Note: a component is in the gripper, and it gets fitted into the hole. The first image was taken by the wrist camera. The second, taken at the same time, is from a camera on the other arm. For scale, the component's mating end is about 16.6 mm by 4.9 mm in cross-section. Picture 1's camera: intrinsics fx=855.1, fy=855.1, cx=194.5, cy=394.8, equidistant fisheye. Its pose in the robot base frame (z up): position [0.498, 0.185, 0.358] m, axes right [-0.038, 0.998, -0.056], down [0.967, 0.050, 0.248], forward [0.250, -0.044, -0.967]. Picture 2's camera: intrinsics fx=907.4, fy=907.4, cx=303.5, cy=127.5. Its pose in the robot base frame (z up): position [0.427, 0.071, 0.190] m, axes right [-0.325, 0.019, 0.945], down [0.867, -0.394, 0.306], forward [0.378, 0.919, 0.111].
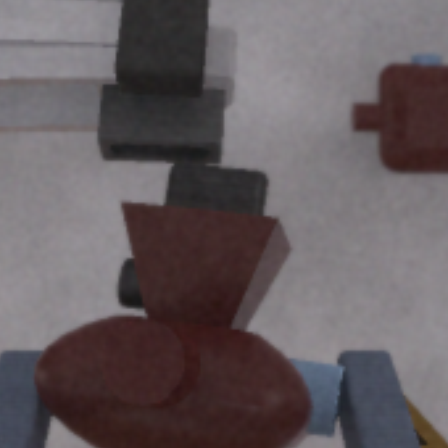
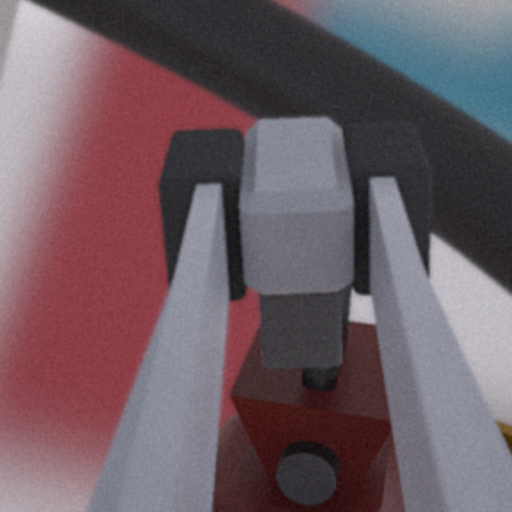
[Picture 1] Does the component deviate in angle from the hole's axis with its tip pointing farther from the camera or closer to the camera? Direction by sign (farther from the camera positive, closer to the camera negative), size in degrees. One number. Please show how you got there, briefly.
If it were straight, the component would be seen about 69° from end-on
It's seen about 74° from end-on
Its tail end leans 74 - 69 = 5° farther from the camera, so its tip points closer to the camera
Answer: -5

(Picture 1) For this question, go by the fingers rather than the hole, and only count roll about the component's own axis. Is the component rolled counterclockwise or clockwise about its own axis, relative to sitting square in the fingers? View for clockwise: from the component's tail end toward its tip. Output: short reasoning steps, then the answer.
Across its tip, its midline runs from [174, 166] to [266, 175]
Square in the fingers, that would run from [173, 163] to [266, 177]
So it's rolled about 12° counterclockwise
Answer: Counterclockwise

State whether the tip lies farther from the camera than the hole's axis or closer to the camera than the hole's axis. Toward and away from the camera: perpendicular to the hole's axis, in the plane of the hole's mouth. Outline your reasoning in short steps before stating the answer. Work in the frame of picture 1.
Picture 1: tip at [220, 170], hole at [160, 153]
Picture 2: tip at [330, 300], hole at [300, 318]
Let g be the gap along the axis, d the offset away from picture 1's camera, and s the offset to the right in picture 1
s ≈ 10.2 mm
In picture 1 it looks 2.2 mm out along the axis: 0.93 g + 0.38 d - 0.01 s = 2.2
In picture 2 it looks 4.3 mm across the axis (right is positive): -1.0 d - 0.02 s = 4.3
Solving: g = 4.3 mm, d = -4.5 mm
Answer: Closer

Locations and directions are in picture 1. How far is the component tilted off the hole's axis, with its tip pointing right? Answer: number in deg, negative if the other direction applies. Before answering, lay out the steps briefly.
Tip at [220, 170]
30 mm back along its center line: [192, 348]
If it were straight, that would be at [210, 348]
The difference has a component of 18.0 px left
At about 6.26 px/mm, that's 18.0 / 6.26 = 2.9 mm
Its tail end leans asin(2.9 / 30) = 6° that way, so its tip points right
Answer: 6

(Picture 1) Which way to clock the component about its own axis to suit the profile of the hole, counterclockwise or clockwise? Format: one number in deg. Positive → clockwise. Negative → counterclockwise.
11

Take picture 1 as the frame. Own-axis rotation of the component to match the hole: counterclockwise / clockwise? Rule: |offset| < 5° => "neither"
Clockwise

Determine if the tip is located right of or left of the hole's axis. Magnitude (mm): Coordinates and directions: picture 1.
Right, 10.2 mm

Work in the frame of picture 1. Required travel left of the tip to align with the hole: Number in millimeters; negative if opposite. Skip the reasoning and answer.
10.2

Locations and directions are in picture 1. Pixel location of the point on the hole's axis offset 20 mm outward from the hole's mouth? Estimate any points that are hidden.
[152, 264]

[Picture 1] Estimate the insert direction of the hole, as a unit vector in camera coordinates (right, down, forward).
[0.05, -0.99, 0.11]

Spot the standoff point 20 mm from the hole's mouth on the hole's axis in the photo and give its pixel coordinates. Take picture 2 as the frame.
[305, 438]

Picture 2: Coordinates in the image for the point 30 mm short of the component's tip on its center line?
[316, 476]

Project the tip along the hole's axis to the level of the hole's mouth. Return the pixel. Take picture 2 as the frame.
[329, 274]

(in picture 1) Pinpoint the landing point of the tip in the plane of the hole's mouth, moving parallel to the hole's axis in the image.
[221, 146]

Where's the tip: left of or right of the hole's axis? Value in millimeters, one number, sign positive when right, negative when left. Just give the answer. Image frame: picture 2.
4.1

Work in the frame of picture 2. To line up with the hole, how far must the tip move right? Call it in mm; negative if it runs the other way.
-4.1
